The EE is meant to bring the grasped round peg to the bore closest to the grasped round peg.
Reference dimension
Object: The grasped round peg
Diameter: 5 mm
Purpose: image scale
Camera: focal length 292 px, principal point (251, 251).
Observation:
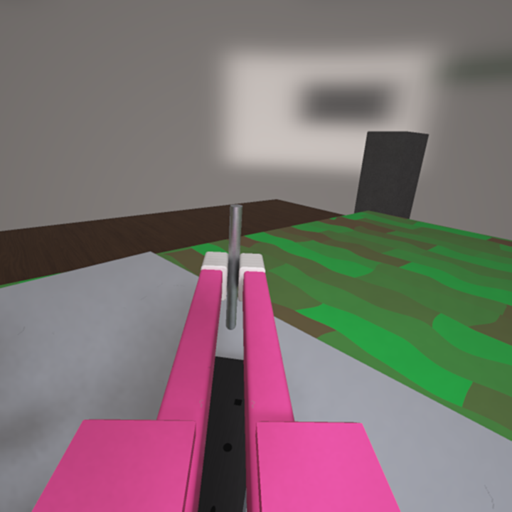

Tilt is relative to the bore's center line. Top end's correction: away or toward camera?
away
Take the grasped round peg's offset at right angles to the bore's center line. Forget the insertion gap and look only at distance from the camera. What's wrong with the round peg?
Too far from the camera.
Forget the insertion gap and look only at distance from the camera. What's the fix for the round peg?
Move it toward the camera.
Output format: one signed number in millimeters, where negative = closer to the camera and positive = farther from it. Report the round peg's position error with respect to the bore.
4.1
